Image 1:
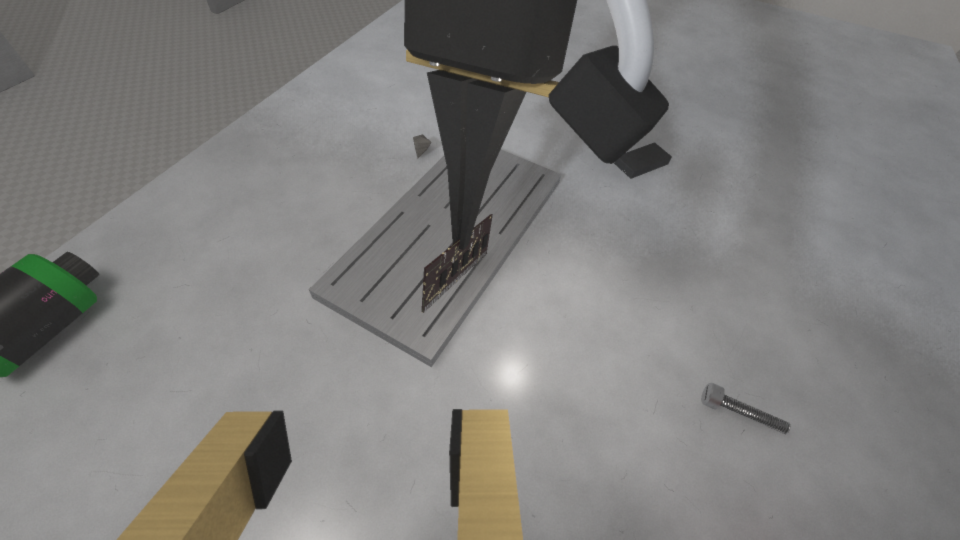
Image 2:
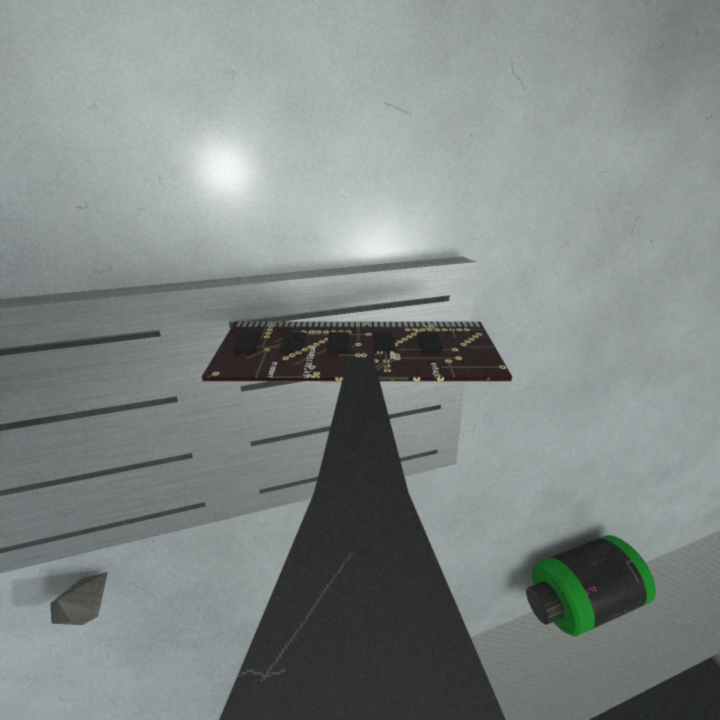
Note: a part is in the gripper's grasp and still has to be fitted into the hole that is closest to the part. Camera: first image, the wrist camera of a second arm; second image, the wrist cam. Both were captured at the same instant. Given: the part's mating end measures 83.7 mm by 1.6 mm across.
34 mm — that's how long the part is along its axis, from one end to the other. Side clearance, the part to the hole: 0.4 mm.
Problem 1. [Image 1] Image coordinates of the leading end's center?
(457, 280)
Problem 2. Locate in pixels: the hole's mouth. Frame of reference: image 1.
(457, 291)
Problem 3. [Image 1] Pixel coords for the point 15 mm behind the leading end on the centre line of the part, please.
(459, 262)
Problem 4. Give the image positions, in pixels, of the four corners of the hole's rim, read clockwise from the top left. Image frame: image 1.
(483, 252), (486, 254), (425, 336), (422, 334)
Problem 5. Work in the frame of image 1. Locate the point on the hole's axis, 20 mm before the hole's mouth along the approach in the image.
(457, 274)
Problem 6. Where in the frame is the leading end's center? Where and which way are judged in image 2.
(357, 323)
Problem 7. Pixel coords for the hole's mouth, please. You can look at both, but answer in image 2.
(347, 310)
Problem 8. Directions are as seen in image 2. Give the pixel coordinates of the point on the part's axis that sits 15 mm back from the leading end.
(357, 344)
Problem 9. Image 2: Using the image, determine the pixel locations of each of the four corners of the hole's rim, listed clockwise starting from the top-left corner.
(232, 320), (447, 295), (446, 301), (233, 327)
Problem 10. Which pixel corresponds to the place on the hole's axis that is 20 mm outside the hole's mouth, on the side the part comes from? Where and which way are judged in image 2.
(363, 329)
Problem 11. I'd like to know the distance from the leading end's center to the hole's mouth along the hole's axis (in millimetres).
13.6 mm
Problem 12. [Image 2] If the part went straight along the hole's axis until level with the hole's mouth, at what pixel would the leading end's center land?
(347, 310)
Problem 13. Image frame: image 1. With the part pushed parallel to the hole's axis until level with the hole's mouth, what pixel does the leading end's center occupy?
(456, 291)
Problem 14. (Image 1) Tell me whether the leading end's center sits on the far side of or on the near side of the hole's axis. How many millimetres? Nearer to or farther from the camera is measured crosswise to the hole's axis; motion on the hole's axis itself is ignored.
far side, 0.2 mm
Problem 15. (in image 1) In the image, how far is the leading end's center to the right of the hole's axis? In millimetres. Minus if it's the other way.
-0.1
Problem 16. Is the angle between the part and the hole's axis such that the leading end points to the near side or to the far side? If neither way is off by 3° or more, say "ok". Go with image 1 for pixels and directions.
near side
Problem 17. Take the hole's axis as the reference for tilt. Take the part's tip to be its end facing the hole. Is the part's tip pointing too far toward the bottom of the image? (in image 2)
No
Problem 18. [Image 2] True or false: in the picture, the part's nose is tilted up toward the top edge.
True
